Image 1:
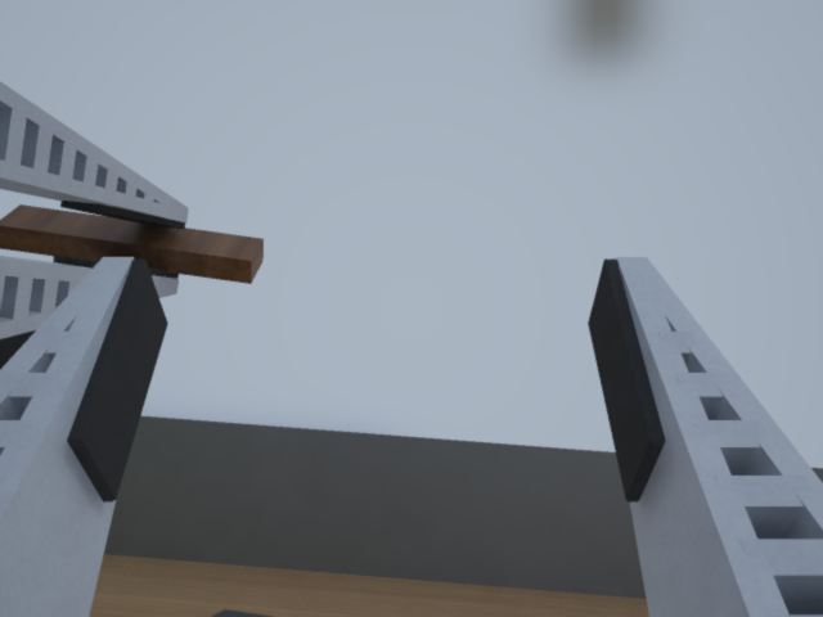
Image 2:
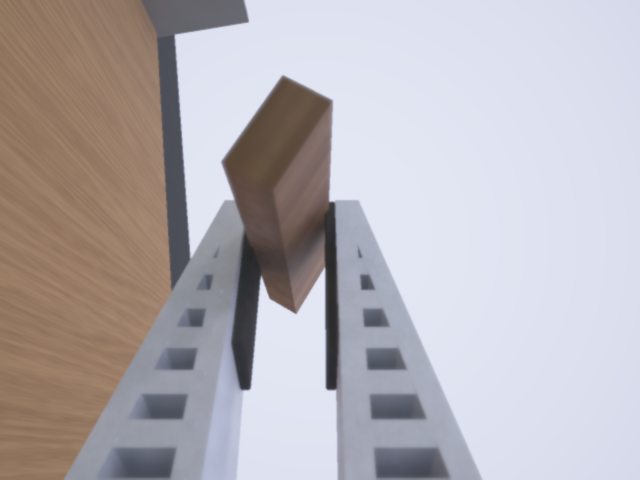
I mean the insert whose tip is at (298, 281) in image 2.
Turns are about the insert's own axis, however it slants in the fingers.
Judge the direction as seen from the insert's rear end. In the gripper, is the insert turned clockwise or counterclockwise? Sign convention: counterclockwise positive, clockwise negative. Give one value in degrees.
-30

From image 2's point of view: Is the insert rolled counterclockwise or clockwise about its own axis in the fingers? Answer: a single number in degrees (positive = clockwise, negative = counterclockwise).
30

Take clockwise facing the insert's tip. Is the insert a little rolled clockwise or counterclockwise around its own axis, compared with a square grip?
Counterclockwise
